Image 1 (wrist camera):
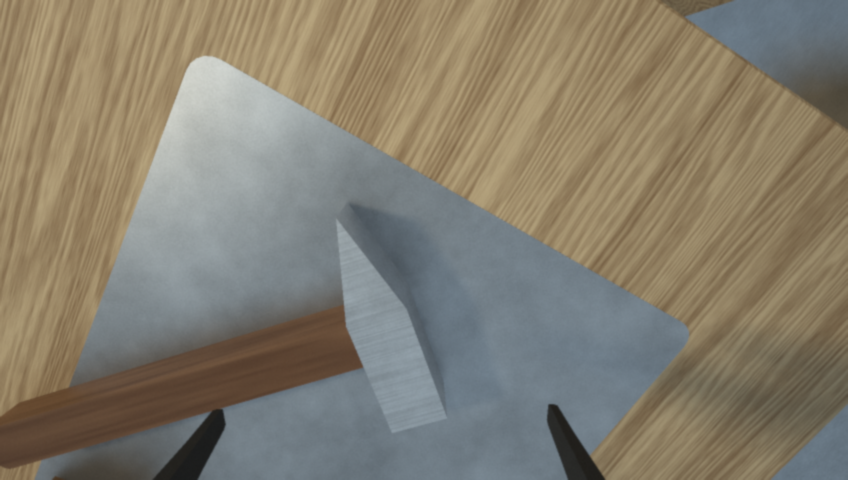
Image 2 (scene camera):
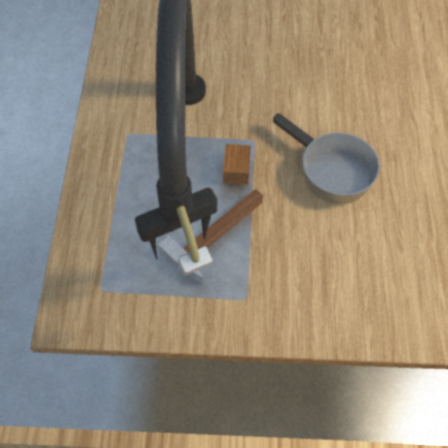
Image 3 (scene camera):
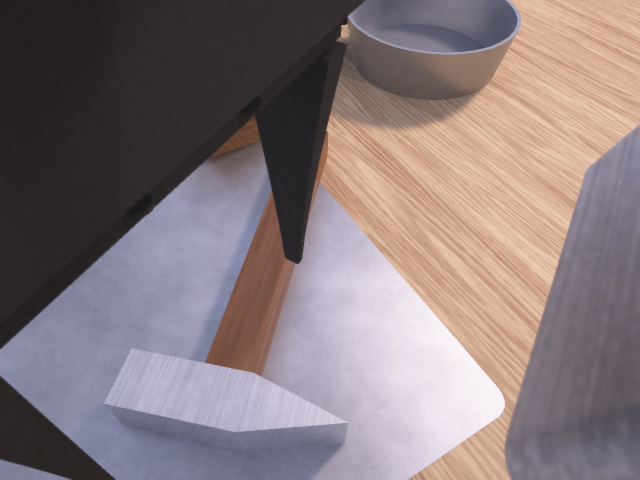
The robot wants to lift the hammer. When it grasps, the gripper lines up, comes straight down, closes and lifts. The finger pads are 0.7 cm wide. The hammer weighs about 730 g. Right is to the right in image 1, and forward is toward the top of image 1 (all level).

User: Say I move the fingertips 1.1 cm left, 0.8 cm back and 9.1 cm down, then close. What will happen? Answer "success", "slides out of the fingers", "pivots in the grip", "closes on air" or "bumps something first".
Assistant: success

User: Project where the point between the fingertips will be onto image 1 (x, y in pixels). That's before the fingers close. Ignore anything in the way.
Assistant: (378, 303)

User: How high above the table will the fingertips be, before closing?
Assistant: 1.1 cm
